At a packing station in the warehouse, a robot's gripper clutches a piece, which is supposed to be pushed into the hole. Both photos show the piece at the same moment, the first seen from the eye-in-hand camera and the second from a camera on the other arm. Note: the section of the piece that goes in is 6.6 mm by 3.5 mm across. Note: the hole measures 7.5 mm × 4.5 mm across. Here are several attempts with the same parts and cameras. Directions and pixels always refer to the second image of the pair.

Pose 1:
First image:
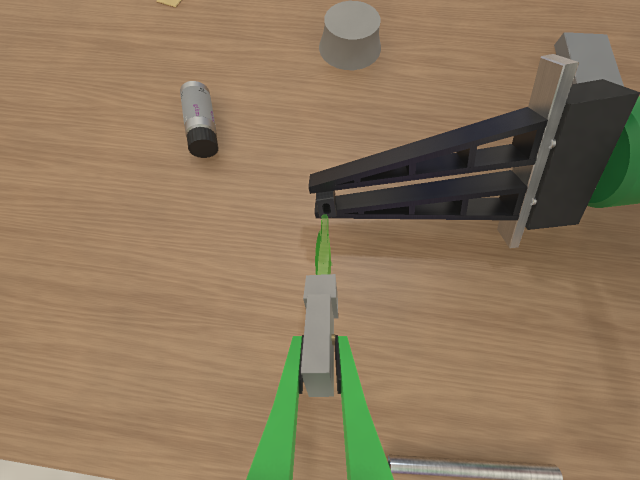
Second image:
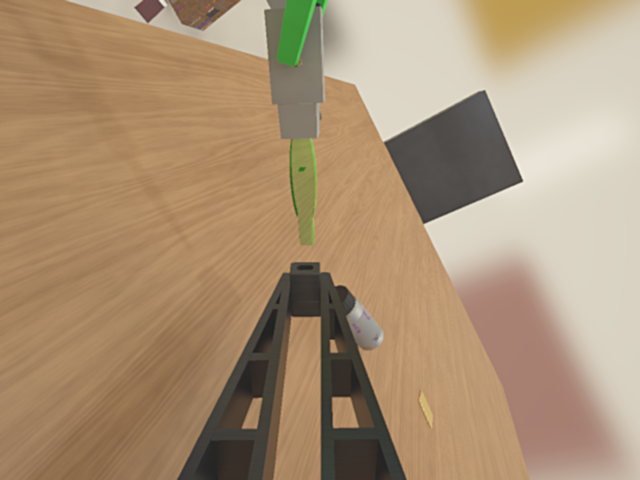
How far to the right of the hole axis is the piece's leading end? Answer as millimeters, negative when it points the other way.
1.3
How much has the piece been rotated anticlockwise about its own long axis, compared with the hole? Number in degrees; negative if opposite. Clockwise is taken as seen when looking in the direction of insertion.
-4
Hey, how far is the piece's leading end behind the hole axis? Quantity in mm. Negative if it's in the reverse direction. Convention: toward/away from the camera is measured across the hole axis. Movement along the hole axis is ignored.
0.8
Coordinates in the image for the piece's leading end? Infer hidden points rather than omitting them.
(307, 243)
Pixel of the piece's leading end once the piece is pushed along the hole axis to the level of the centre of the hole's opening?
(308, 266)
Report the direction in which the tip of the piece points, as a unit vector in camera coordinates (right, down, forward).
[0.04, 0.91, 0.42]

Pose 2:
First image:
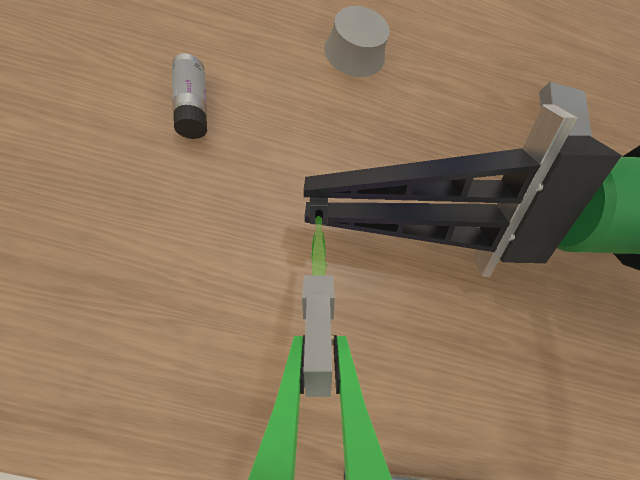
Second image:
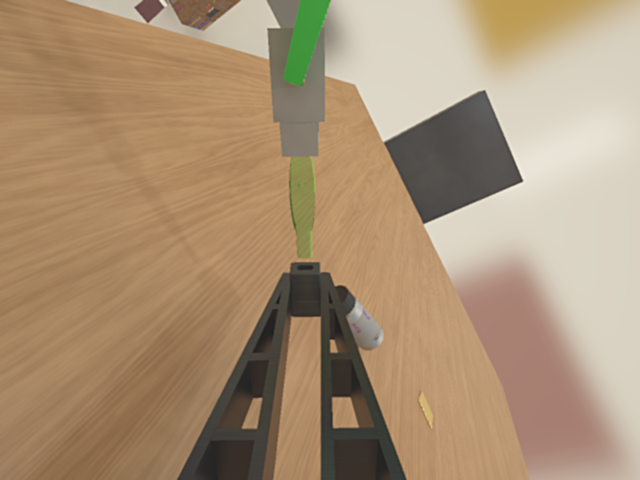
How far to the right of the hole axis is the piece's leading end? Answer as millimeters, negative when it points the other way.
0.0
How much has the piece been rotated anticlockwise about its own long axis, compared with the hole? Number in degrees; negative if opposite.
0
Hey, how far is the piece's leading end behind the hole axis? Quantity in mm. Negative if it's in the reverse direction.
0.0
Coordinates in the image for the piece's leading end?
(304, 256)
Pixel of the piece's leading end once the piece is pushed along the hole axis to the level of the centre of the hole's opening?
(305, 267)
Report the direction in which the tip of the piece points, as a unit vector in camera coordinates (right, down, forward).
[0.01, 0.89, 0.45]
